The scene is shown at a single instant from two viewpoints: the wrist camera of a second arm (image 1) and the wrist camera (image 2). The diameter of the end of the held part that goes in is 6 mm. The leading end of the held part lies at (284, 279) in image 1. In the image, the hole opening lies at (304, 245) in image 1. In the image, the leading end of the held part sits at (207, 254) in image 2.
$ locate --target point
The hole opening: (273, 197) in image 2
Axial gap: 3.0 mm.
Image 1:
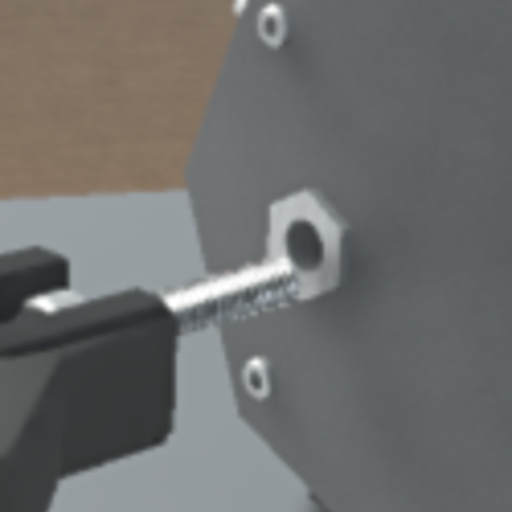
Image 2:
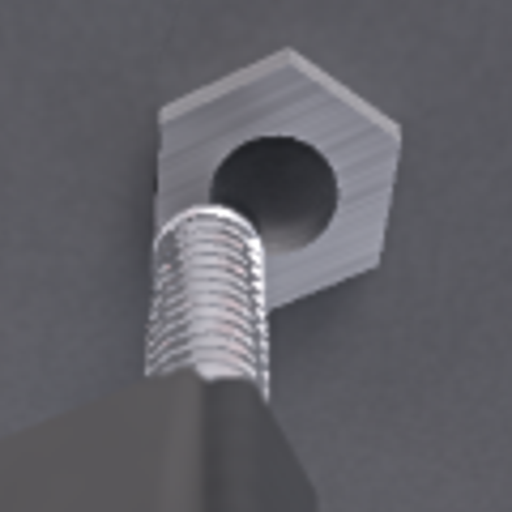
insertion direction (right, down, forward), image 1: [0.71, -0.11, 0.69]
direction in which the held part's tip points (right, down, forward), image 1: [0.71, -0.11, 0.69]
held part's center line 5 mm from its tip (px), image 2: (207, 309)
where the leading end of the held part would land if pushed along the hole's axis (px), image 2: (207, 224)
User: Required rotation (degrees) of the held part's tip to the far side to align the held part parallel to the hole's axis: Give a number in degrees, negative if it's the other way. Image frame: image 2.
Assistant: 0.0
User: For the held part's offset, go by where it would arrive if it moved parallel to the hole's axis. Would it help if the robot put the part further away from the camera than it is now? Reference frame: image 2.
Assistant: No
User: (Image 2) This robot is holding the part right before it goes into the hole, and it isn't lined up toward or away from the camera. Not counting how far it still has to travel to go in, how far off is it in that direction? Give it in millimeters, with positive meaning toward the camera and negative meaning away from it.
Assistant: -1 mm
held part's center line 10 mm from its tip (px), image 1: (224, 297)
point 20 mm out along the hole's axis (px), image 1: (182, 279)
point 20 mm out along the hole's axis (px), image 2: (285, 437)
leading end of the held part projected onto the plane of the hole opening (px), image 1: (301, 274)
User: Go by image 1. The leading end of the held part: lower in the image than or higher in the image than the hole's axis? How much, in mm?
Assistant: 3 mm lower
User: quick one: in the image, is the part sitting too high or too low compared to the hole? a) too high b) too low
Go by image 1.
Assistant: b
